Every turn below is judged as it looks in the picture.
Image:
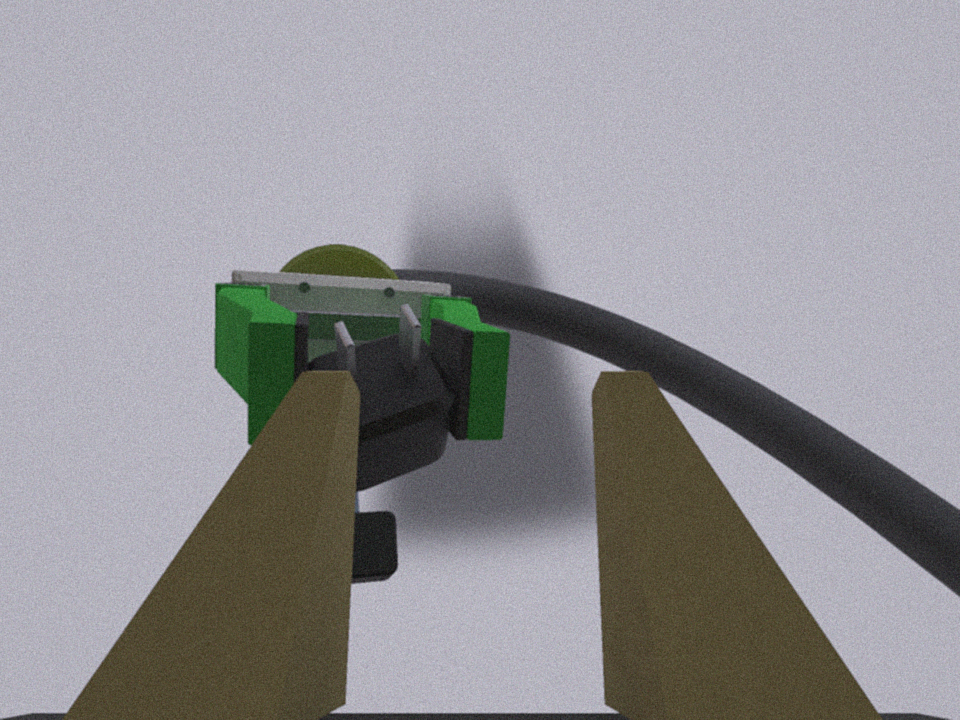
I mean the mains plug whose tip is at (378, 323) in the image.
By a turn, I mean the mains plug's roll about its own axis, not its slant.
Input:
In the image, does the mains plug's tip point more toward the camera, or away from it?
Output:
Toward
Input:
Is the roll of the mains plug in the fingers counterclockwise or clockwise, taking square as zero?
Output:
Counterclockwise
